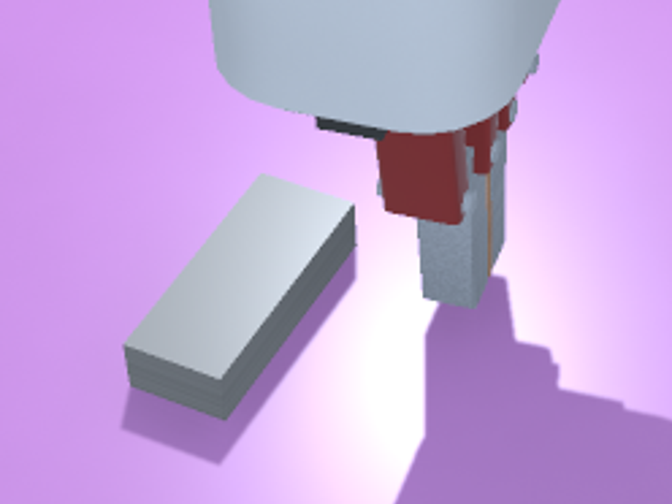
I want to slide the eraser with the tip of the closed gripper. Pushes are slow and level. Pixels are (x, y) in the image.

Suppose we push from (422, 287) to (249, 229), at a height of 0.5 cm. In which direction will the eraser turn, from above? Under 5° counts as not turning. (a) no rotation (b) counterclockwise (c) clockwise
b
